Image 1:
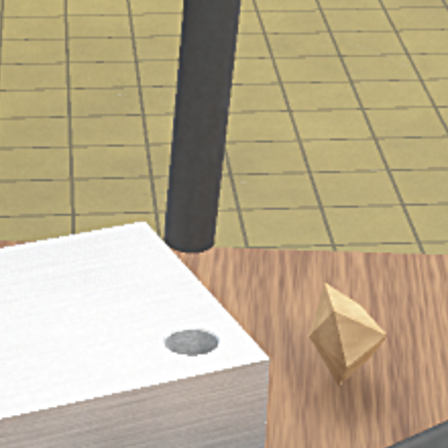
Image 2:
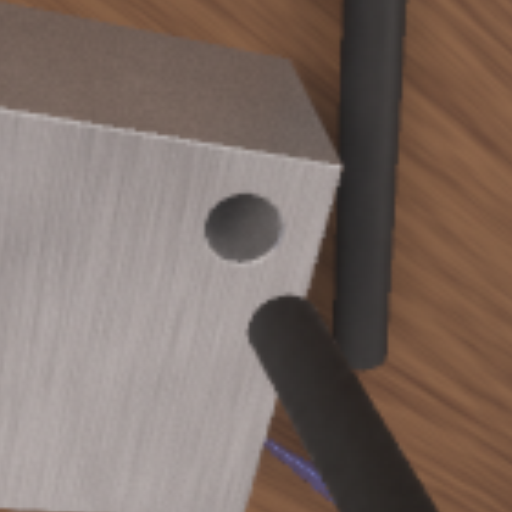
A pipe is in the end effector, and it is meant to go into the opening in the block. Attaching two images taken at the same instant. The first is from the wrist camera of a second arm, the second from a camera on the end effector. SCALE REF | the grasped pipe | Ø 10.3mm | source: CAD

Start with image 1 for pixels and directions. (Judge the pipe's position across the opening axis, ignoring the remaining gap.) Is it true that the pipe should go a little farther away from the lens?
Yes
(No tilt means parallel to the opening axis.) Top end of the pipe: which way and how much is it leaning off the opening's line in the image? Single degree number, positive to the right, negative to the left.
4°
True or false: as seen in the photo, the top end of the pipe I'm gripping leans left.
False
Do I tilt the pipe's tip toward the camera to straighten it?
Yes.
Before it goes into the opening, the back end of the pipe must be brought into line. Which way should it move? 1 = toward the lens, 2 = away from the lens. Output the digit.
2
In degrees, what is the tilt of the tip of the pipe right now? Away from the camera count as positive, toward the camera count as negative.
+2°
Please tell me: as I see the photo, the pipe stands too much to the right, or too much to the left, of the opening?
Too much to the left
